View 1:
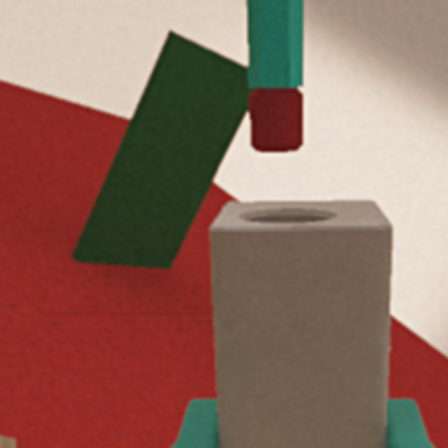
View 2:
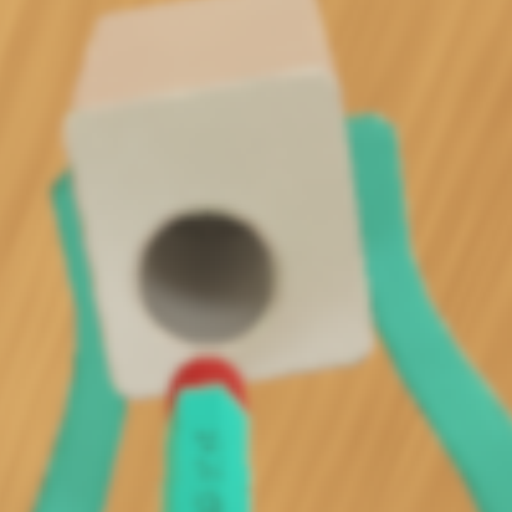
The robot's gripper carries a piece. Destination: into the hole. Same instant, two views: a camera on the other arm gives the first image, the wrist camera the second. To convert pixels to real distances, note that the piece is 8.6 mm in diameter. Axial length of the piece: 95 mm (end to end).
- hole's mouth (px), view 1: [287, 215]
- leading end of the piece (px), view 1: [277, 151]
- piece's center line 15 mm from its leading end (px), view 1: [275, 49]
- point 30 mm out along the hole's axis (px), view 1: [285, 27]
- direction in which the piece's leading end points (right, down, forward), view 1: [0.02, 0.94, 0.35]
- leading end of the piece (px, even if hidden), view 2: [206, 390]
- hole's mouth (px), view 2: [206, 282]
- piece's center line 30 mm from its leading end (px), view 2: [205, 498]
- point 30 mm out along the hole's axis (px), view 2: [205, 372]
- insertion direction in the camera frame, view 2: [0.02, -0.47, 0.88]
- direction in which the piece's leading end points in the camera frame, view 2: [0.02, -0.47, 0.88]
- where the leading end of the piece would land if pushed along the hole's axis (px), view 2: [207, 356]
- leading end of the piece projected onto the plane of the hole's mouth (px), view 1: [278, 223]
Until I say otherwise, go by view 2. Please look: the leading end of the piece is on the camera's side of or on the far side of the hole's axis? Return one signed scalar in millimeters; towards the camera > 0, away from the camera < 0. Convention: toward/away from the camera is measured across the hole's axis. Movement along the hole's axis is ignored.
-8.6
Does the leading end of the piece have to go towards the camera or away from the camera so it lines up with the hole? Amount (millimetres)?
towards, 8.6 mm
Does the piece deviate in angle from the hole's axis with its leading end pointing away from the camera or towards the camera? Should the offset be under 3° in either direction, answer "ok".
ok
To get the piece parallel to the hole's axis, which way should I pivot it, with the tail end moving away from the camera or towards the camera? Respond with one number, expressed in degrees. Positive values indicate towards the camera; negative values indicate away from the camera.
0
